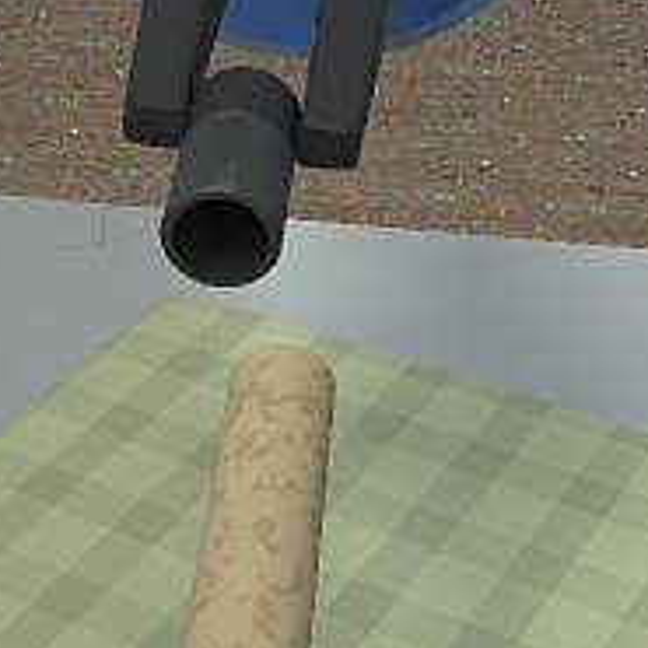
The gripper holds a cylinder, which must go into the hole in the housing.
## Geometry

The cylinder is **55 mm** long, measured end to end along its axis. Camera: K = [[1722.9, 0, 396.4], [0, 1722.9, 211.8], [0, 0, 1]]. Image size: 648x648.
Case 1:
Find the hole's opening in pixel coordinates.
(220, 240)

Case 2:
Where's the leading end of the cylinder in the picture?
(283, 381)

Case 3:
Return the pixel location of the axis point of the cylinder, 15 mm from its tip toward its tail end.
(266, 504)

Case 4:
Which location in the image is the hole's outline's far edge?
(214, 278)

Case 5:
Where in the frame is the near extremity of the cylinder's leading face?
(290, 345)

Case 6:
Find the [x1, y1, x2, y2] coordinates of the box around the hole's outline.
[172, 199, 269, 279]

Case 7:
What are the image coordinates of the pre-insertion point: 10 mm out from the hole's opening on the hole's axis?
(207, 303)

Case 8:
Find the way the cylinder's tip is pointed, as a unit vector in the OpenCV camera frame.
[0.03, -0.55, 0.84]

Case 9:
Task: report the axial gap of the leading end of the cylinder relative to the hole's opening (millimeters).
20.1

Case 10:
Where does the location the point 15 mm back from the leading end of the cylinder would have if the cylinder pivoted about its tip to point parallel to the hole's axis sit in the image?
(266, 504)

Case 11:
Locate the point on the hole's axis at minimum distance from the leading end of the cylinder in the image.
(192, 374)

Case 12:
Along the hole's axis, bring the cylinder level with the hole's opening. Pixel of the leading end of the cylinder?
(301, 246)
